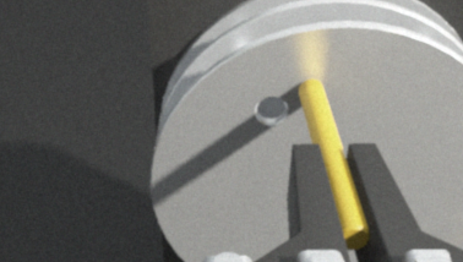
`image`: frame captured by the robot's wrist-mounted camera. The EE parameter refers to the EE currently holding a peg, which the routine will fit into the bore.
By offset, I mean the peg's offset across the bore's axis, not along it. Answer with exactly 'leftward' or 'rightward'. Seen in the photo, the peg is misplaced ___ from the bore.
rightward
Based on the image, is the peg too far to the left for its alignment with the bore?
No
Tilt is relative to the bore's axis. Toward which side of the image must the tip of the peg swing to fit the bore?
Right
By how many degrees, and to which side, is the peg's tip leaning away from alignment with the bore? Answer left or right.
3.0 degrees, left
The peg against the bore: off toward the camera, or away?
toward the camera
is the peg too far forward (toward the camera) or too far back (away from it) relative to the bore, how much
too far forward, 4.7 mm
